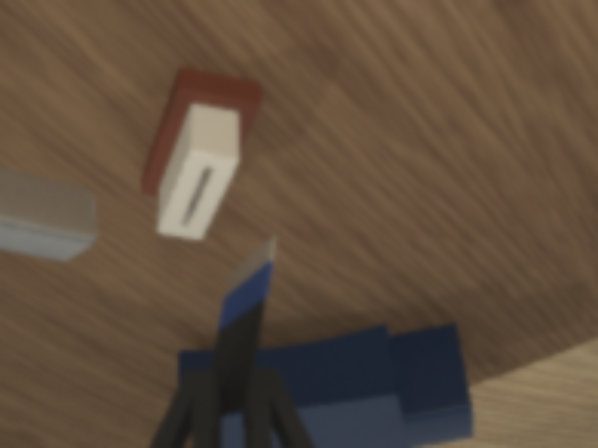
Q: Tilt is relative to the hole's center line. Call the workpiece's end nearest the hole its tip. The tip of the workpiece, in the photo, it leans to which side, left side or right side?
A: right

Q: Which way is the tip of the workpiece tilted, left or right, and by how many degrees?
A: Right, 10.1 degrees

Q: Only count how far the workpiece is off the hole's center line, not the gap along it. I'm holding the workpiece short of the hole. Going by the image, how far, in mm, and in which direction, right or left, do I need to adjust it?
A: 9.1 mm, left

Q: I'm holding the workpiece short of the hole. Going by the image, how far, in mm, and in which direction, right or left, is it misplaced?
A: 9.1 mm, right

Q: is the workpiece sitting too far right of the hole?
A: yes

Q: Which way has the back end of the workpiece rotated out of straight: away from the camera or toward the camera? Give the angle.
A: Away from the camera, 7.6°

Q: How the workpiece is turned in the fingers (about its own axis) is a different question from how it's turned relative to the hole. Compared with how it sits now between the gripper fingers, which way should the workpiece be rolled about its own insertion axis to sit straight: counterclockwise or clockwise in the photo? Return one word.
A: counterclockwise

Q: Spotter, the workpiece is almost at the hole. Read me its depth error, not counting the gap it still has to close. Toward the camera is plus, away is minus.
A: +14.7 mm

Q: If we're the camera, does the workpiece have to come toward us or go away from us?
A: away from us

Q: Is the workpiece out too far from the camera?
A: No

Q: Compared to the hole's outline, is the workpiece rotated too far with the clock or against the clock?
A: with

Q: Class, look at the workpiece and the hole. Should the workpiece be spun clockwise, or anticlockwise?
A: anticlockwise

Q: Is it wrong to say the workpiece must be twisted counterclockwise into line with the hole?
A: No
